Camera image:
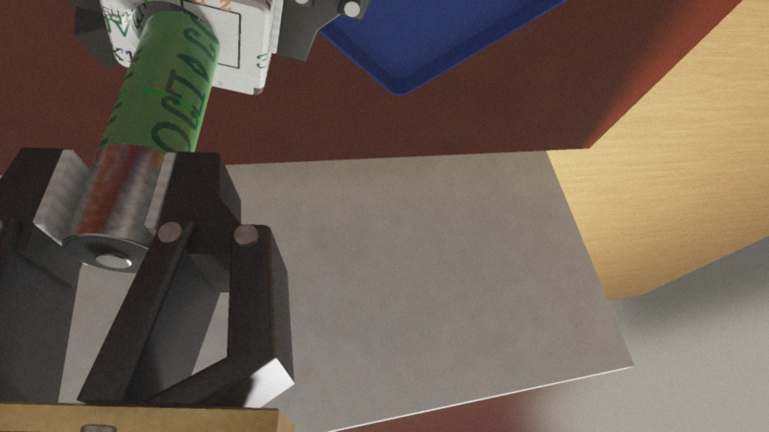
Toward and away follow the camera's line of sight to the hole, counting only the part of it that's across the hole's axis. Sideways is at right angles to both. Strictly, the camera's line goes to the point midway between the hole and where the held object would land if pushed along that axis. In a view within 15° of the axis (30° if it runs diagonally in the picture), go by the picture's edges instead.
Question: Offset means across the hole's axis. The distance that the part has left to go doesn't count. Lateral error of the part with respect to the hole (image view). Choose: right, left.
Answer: Right

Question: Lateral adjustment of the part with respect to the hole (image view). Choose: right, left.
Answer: Left

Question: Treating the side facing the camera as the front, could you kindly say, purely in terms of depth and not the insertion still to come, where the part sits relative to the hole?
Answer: In front of it
